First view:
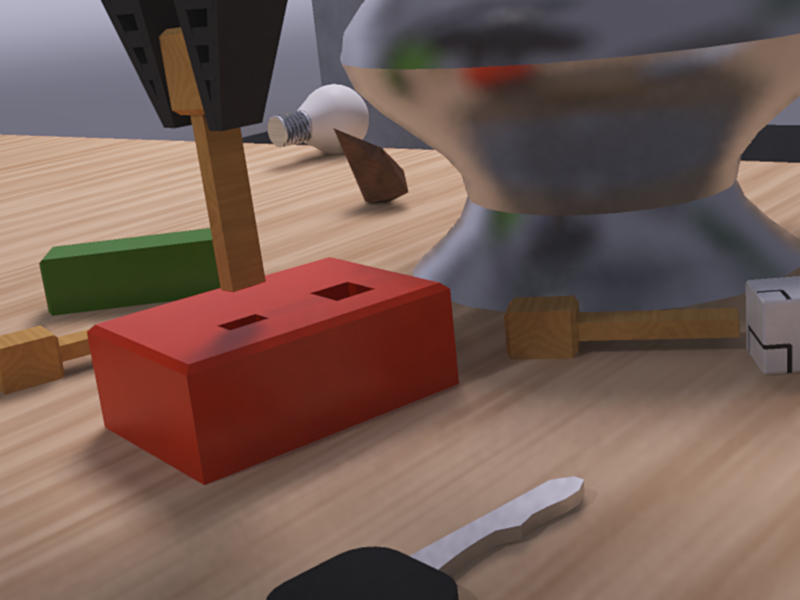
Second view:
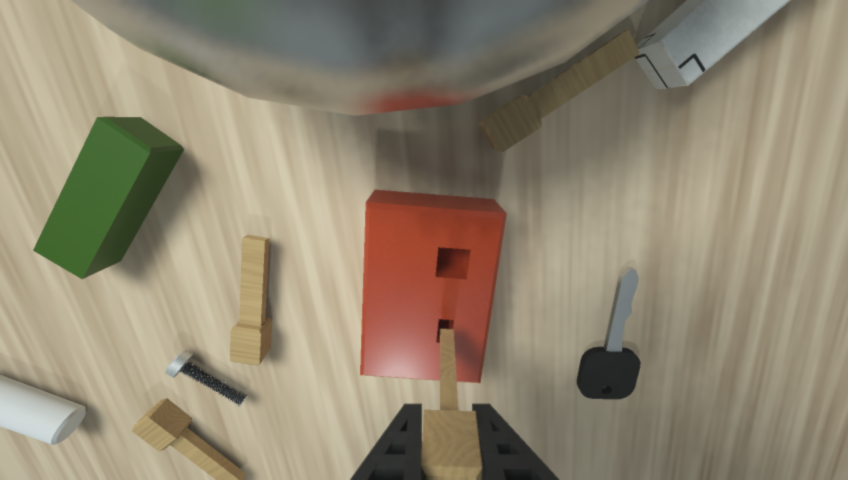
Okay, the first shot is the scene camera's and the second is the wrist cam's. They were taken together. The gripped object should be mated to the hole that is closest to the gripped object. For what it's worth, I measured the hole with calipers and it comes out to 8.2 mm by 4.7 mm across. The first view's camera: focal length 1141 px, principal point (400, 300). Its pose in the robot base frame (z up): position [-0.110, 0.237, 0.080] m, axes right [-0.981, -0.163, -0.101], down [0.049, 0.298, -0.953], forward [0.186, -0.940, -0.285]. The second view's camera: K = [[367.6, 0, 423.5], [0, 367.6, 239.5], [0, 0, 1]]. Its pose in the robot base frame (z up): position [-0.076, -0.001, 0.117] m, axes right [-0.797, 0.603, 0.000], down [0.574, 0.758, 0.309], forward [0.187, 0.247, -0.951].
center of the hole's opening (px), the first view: (243, 322)
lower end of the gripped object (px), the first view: (243, 286)
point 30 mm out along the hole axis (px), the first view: (218, 155)
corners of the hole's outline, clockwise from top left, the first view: (216, 325), (255, 313), (269, 318), (229, 330)
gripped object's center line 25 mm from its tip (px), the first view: (220, 146)
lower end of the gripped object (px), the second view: (446, 339)
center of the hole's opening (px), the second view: (445, 331)
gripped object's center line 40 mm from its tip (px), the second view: (449, 465)
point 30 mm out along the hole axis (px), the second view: (452, 404)
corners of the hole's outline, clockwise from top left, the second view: (438, 318), (454, 320), (451, 343), (436, 342)
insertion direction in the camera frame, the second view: [0.00, -0.31, 0.95]
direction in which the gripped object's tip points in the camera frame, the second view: [0.04, -0.31, 0.95]
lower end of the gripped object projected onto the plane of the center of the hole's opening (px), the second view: (445, 328)
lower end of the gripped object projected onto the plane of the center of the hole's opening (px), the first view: (248, 320)
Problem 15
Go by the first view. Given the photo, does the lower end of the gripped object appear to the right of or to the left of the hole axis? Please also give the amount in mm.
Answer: right, 1.1 mm
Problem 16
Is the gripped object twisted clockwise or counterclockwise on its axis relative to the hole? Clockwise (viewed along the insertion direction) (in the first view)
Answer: counterclockwise
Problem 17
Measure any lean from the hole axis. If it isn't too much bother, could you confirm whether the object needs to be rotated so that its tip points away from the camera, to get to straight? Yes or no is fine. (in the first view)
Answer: Yes
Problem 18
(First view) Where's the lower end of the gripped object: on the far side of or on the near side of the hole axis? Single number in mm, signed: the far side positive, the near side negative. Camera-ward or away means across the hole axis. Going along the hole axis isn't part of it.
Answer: +0.6
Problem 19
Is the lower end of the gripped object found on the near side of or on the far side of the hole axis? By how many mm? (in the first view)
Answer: far side, 0.6 mm
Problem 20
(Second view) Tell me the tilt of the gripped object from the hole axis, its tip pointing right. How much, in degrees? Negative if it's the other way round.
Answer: +2
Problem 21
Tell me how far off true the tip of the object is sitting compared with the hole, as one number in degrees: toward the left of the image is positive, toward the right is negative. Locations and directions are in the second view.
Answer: -2°
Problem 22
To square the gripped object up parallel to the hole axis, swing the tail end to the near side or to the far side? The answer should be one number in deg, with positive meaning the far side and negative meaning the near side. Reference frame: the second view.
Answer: 0
